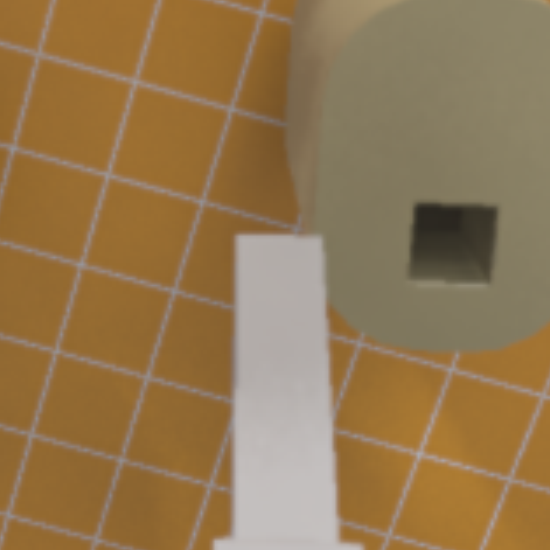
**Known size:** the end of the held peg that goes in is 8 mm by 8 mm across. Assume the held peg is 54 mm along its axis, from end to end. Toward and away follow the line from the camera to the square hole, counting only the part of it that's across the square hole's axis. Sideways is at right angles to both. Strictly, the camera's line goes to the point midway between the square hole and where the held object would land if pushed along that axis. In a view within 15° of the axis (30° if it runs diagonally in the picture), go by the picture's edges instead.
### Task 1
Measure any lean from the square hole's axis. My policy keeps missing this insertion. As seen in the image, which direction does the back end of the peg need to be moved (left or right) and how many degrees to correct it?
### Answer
Right, 9.4 degrees

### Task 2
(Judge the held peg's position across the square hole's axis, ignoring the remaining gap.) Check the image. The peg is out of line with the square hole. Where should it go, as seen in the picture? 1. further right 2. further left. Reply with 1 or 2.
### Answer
1

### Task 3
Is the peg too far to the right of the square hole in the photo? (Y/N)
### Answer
N

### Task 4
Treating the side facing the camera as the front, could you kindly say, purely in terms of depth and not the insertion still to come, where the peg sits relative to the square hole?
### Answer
In front of it

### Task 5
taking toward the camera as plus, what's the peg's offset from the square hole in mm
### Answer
+7.2 mm

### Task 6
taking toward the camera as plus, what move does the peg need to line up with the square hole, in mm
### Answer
-7.2 mm

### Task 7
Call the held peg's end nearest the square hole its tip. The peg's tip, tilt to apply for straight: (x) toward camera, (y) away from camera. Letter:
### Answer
y

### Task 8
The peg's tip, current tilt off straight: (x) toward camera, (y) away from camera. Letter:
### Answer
x

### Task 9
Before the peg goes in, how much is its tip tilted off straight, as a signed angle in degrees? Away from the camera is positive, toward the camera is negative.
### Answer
-21.3°
